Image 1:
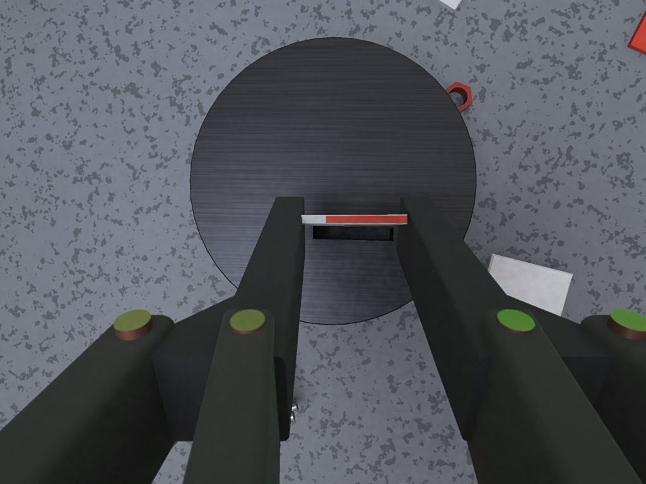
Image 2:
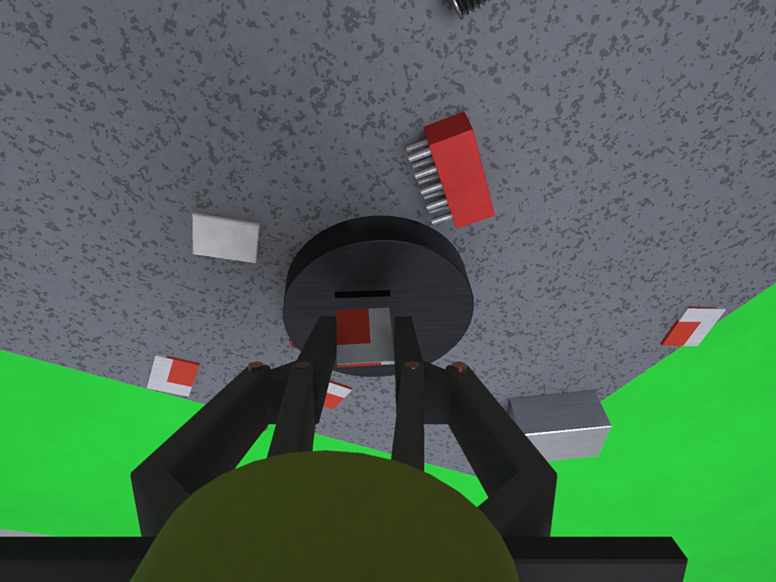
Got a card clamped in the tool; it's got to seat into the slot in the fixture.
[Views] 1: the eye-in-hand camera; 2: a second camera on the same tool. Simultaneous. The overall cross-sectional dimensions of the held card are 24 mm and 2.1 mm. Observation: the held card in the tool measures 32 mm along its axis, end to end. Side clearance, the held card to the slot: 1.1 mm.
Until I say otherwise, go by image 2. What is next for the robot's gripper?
Move the card 3.5 mm to the near side. Then slide it straight in.
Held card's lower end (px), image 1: (353, 222)
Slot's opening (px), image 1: (352, 233)
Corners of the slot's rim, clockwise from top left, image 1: (313, 225), (393, 227), (393, 240), (312, 238)
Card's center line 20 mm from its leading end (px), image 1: (353, 220)
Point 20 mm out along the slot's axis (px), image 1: (353, 234)
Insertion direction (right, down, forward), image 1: [0.07, -0.03, 1.00]
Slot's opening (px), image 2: (362, 294)
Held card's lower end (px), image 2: (363, 310)
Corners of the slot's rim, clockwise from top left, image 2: (334, 291), (390, 289), (390, 296), (334, 298)
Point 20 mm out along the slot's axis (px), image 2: (364, 324)
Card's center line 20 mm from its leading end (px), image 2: (364, 342)
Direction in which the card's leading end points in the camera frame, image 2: [-0.07, -0.67, 0.74]
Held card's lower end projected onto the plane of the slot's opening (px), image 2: (362, 299)
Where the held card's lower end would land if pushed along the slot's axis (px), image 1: (353, 222)
